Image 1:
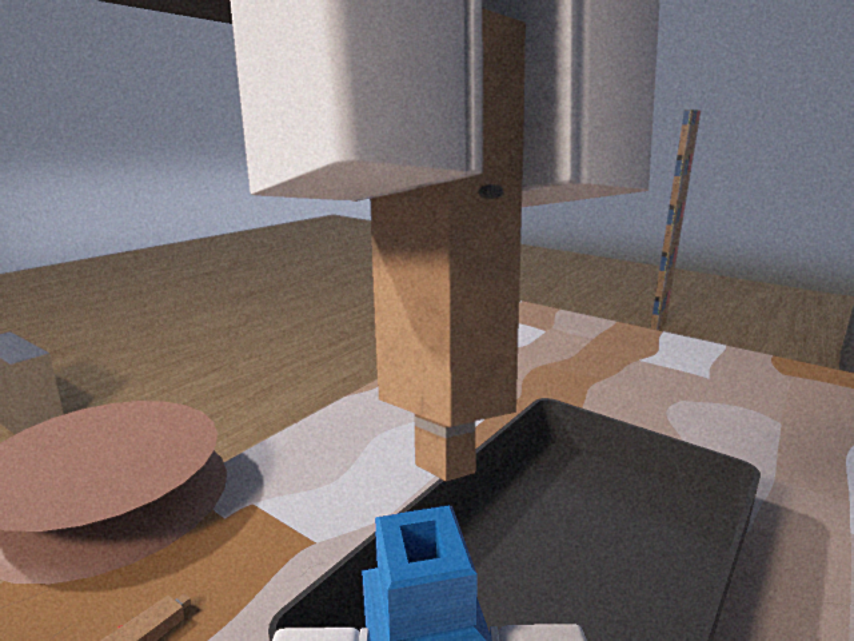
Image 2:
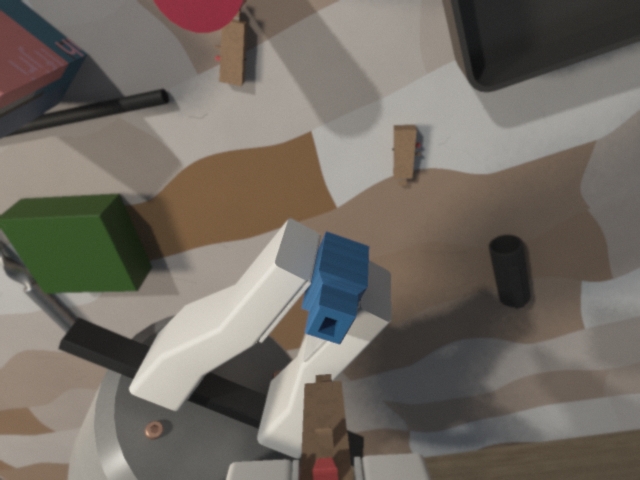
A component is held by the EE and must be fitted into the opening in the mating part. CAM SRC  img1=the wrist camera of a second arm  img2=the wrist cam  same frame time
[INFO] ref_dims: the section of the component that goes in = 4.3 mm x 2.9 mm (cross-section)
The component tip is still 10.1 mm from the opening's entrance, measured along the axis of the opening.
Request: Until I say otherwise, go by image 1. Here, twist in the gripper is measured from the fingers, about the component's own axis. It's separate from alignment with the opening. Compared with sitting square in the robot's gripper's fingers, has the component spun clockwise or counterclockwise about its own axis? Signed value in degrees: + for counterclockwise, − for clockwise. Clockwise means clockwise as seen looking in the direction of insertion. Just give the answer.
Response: 2
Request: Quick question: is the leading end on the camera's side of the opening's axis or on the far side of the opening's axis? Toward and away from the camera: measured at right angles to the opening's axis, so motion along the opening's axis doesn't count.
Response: camera's side
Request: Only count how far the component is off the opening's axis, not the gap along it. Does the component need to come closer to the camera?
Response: No.
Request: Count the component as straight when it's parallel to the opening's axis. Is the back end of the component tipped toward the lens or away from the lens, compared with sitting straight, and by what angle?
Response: Away from the lens, 15°
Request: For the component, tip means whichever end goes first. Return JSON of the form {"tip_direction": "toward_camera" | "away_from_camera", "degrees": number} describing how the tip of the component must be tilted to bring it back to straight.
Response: {"tip_direction": "away_from_camera", "degrees": 15}
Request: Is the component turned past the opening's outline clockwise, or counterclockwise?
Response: counterclockwise
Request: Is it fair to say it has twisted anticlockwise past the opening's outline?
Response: Yes
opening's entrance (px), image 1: (422, 540)
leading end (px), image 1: (444, 469)
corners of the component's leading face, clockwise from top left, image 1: (414, 465), (443, 458), (475, 473), (446, 481)
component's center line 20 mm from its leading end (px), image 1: (442, 218)
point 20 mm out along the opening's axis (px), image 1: (418, 339)
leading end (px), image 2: (324, 383)
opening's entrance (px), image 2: (329, 326)
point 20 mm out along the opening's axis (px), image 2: (317, 421)
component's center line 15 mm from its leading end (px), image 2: (326, 453)
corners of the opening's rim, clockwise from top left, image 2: (325, 316), (342, 321), (333, 337), (317, 331)
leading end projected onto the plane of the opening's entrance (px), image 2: (329, 340)
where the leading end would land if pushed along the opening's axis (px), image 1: (445, 568)
